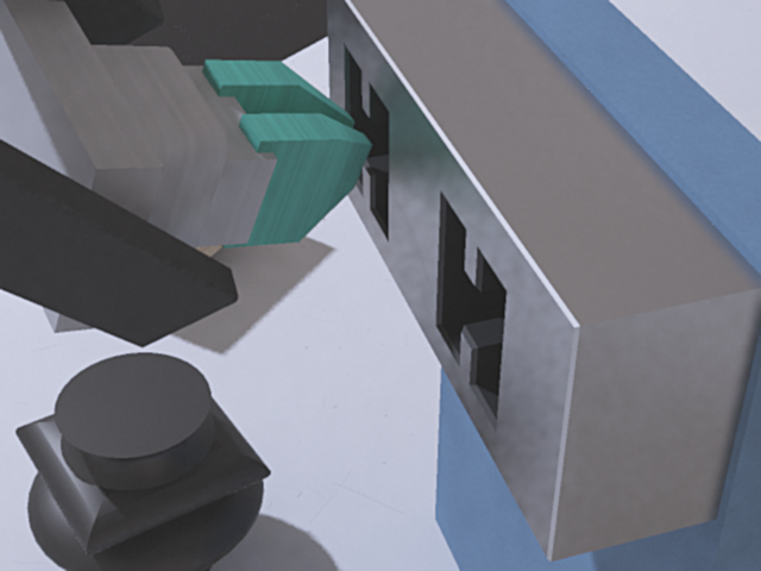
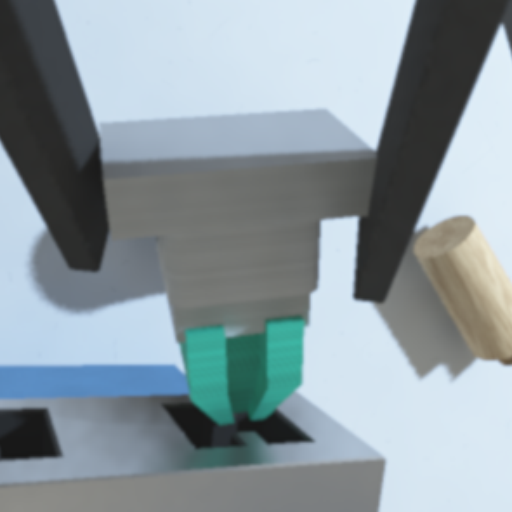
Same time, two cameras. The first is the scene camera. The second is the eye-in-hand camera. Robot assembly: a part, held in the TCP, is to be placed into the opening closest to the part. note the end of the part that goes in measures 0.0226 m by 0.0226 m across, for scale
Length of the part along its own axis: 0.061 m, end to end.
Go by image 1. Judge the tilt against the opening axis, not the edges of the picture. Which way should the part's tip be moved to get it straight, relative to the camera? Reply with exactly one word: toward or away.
toward

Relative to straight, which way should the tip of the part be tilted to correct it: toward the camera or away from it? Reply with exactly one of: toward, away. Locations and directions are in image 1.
toward

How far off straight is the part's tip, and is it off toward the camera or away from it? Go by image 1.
20.0°, away from the camera

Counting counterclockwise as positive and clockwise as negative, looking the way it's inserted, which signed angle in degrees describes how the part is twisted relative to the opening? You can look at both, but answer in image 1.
-9.1°

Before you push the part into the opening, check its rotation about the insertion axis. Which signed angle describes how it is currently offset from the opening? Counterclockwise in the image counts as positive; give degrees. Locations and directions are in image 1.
-9.1°

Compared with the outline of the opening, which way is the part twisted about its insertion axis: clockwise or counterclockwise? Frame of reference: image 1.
It's twisted clockwise.

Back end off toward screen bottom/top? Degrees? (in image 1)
Toward screen top, 6.4°

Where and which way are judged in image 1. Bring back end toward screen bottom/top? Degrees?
Toward screen bottom, 6.4°

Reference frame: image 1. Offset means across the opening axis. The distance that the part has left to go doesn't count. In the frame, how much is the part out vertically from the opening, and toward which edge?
1.0 mm, toward the bottom edge

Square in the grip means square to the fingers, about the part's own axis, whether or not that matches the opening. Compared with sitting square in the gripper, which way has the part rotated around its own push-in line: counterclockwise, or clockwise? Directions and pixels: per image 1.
It has rotated counterclockwise, by 17.7 degrees.

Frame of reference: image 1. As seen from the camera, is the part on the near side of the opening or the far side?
far

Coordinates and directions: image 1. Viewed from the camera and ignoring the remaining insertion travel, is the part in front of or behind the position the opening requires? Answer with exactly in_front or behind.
behind

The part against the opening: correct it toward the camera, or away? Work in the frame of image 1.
toward the camera
